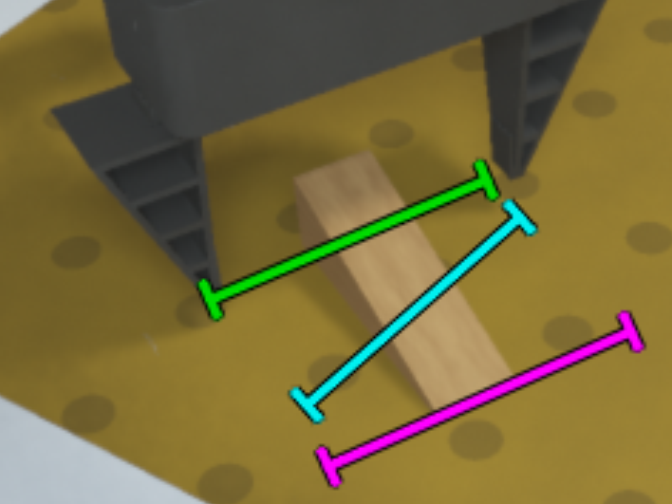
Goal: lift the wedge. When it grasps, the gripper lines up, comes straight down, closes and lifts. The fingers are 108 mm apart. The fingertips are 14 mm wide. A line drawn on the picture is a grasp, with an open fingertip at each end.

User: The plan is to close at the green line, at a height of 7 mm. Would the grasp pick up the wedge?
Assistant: Yes
